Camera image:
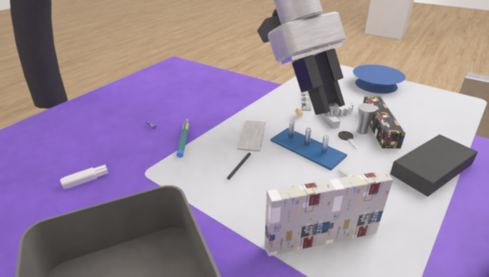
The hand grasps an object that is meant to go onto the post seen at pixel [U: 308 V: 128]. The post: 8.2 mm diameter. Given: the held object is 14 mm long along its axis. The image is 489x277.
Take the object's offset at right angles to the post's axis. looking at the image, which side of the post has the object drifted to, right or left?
right
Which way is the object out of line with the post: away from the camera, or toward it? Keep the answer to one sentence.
It is out of line away from the camera.
